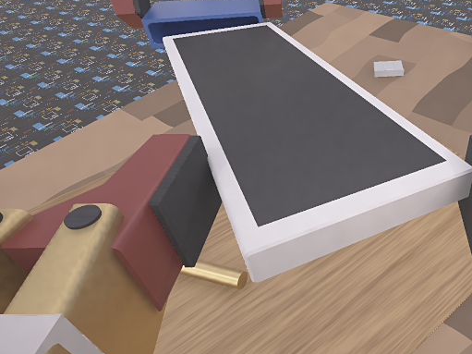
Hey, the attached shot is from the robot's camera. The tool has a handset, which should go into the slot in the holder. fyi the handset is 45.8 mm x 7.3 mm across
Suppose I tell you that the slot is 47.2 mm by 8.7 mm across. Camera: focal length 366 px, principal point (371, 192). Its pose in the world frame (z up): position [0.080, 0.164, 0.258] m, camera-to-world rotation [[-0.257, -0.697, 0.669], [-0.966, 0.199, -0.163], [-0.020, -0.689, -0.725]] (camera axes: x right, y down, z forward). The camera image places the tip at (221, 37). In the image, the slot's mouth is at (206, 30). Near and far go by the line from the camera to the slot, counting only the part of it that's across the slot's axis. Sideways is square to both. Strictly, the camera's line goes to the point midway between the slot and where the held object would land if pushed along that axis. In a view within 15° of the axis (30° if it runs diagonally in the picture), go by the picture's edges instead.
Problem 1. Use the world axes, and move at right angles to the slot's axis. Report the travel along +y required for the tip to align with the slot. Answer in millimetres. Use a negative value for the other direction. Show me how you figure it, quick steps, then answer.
Move right ≈ -6.5 mm, along [-0.05, -0.88, -0.48]
Move to the far side ≈ 3.1 mm, along [-0.09, 0.48, -0.87]
y: -6.5 × -0.88 + 3.1 × 0.48 = 7.2 mm
So: 7.2

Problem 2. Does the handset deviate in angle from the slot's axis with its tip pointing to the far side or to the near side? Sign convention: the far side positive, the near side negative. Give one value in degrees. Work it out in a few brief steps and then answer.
Tip at (221, 37)
50 mm back along its center line: (251, 72)
If it were straight, that would be at (214, 84)
The difference has a component of 20.0 px to the near side
At about 2.79 px/mm, that's 20.0 / 2.79 = 7.2 mm
Its tail end leans asin(7.2 / 50) = 8° that way, so its tip points to the far side
So: 8

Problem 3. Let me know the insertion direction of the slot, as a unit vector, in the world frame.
[0.99, 0.00, -0.10]

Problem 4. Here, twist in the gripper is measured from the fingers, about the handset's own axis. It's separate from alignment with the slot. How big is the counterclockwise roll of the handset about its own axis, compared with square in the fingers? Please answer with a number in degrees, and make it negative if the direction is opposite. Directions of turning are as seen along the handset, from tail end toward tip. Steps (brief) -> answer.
Across its tip, its midline runs from (165, 46) to (271, 30)
Square in the fingers, that would run from (165, 44) to (272, 31)
So it's rolled about 1° counterclockwise
So: 1

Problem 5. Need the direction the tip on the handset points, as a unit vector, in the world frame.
[0.96, 0.25, -0.12]

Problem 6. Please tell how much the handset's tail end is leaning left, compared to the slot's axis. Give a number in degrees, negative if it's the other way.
-12

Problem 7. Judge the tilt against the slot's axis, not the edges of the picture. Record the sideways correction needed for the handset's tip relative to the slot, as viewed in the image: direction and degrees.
Right, 12°
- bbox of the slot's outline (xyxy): [146, 16, 261, 44]
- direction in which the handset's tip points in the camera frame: [-0.49, -0.53, 0.69]
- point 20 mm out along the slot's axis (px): (202, 44)
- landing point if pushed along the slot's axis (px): (223, 28)
